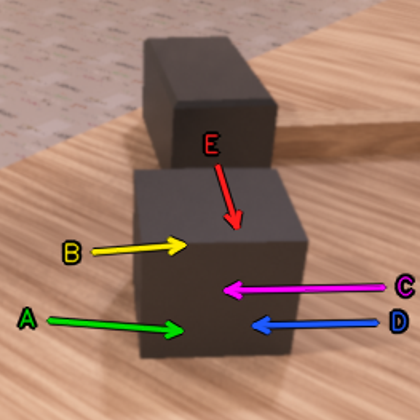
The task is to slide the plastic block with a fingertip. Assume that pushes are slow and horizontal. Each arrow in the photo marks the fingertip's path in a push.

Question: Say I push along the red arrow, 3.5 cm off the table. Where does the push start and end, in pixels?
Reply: From [217, 166] to [236, 226]

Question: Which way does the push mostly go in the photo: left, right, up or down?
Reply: down

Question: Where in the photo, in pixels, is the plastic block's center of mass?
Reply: [210, 260]

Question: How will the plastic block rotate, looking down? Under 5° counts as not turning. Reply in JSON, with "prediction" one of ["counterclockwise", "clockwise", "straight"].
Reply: {"prediction": "clockwise"}
